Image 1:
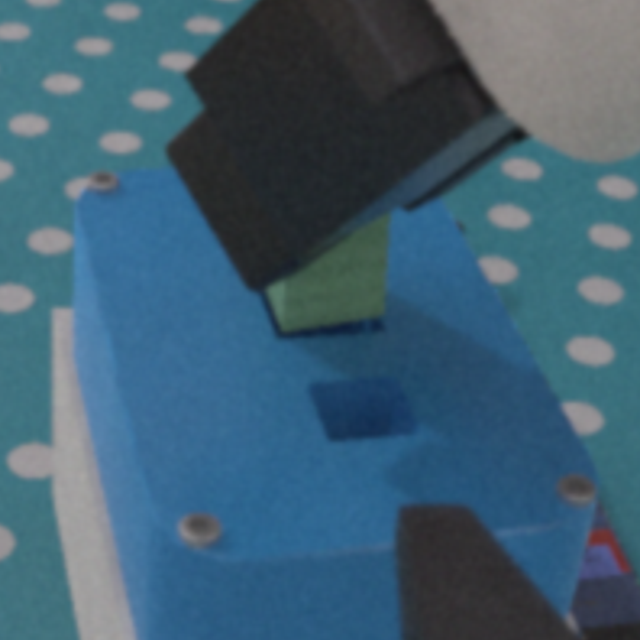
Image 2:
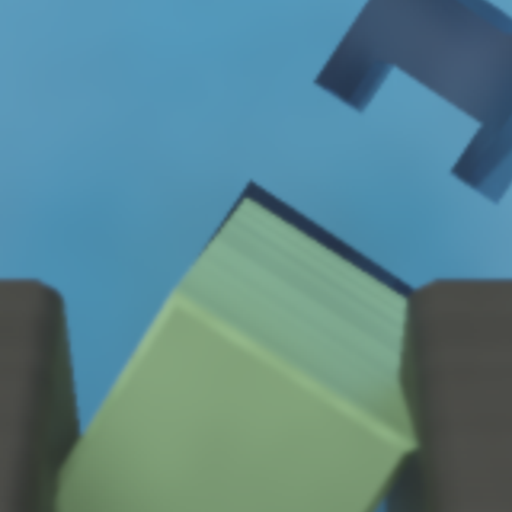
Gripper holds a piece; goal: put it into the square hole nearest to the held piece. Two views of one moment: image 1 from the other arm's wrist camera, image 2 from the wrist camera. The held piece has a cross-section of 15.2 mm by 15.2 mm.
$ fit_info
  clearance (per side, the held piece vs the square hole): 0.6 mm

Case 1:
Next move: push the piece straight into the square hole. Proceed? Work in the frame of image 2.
No. Tilt the piece's back end 6.4° right, pivoting on its tip. Then slide it straight in.

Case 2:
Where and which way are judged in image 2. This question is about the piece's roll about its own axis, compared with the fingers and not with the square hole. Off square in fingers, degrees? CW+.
+31.8°

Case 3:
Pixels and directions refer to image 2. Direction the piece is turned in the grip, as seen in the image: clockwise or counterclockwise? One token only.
clockwise
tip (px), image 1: (319, 293)
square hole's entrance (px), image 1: (318, 303)
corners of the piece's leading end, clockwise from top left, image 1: (261, 271), (351, 257), (379, 316), (285, 331)
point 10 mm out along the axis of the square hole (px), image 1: (324, 246)
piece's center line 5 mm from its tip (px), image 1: (320, 267)
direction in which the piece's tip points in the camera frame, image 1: [0.01, 0.82, 0.58]
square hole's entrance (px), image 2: (280, 328)
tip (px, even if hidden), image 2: (279, 335)
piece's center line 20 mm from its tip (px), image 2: (249, 410)
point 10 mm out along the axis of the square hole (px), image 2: (282, 358)
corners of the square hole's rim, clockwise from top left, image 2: (250, 179), (430, 299), (309, 476), (130, 358)
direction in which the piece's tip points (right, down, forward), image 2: [0.11, -0.08, 0.99]
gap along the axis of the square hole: 1.9 mm
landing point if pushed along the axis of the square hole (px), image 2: (279, 329)
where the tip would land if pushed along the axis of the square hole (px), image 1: (318, 304)
